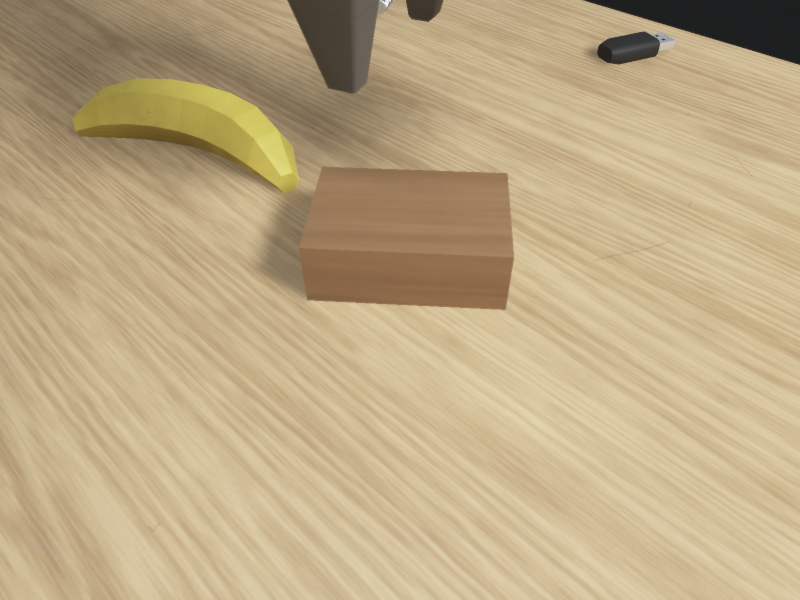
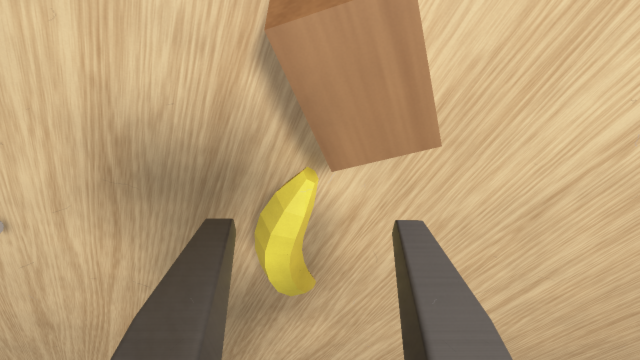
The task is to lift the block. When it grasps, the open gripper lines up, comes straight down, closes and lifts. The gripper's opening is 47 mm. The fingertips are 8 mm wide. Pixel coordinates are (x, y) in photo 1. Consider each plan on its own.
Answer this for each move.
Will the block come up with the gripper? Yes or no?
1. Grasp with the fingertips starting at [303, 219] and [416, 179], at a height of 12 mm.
No
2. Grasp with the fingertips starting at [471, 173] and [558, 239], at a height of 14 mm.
No
